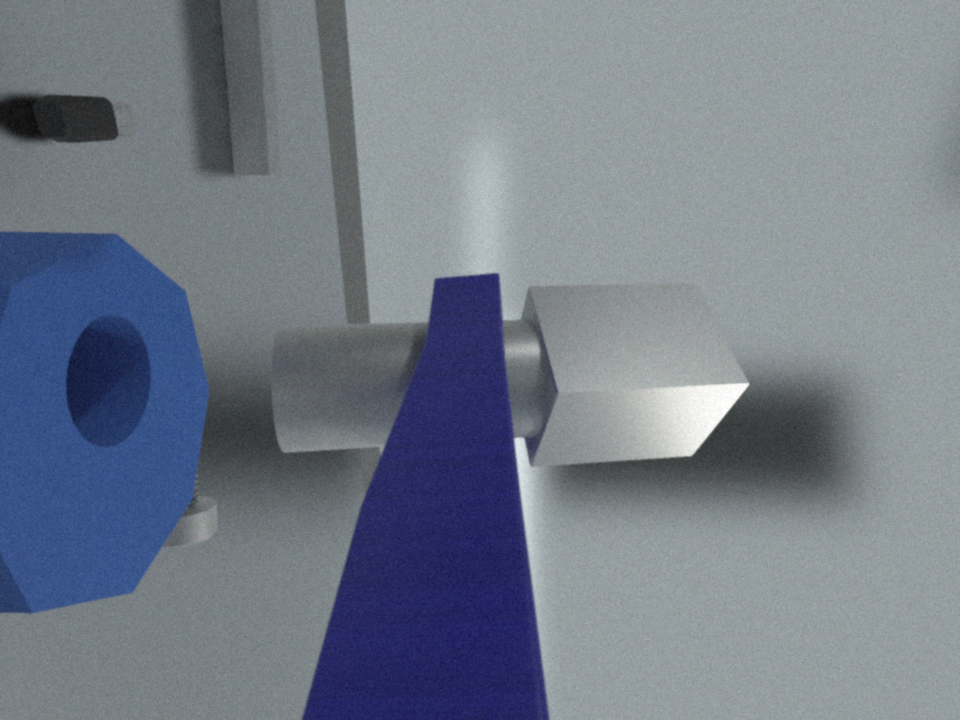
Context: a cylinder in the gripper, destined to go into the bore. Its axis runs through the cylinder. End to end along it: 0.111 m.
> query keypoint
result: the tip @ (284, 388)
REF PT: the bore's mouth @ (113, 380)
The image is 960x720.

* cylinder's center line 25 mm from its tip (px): (385, 384)
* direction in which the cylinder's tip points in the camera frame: [-0.99, 0.04, -0.16]
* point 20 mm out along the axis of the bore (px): (197, 382)
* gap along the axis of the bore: 39 mm
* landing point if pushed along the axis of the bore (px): (125, 386)
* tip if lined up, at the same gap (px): (277, 383)

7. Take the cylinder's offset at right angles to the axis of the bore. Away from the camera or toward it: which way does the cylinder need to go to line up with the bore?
toward

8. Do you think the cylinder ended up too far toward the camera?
No

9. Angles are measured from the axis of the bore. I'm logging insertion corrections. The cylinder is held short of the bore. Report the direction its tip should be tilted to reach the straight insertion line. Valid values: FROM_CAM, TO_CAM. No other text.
FROM_CAM

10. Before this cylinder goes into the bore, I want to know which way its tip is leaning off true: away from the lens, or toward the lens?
Toward the lens
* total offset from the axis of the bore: 5 mm
